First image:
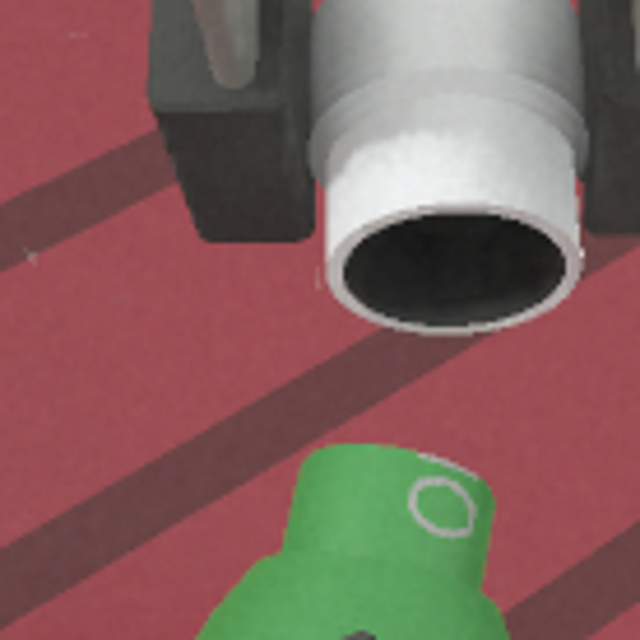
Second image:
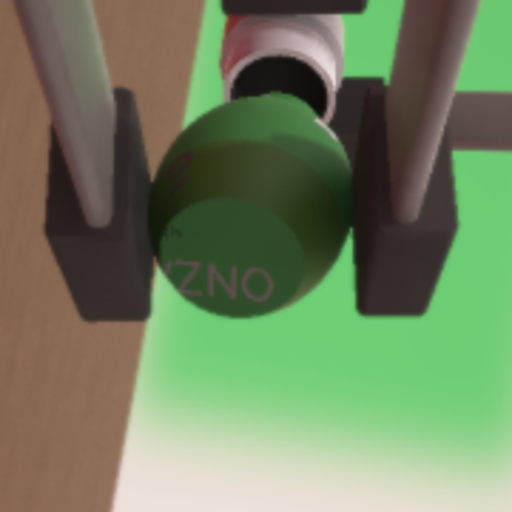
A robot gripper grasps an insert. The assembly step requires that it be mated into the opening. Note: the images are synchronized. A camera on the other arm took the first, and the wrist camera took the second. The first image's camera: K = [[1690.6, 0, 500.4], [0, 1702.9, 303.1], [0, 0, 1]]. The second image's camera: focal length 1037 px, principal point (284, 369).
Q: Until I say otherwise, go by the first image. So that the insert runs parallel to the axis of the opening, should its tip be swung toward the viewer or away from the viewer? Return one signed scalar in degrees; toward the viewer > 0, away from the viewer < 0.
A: -5

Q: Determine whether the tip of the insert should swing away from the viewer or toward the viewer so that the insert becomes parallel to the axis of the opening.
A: Away

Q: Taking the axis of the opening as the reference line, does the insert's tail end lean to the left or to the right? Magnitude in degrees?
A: Left, 12 deg

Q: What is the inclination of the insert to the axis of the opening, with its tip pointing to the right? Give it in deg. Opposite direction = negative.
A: 12

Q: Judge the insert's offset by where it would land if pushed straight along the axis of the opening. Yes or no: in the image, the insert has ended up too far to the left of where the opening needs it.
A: Yes

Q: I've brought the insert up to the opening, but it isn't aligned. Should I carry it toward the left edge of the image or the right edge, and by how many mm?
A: The right edge, 4.6 mm
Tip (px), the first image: (399, 479)
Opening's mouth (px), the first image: (454, 272)
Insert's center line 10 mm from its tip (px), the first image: (372, 615)
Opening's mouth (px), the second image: (279, 99)
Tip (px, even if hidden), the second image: (279, 134)
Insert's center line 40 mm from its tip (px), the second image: (234, 252)
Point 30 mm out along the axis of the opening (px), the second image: (271, 204)
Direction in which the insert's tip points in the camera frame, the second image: [0.14, -0.57, 0.81]
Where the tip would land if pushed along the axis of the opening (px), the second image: (283, 75)
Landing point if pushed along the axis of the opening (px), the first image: (394, 266)
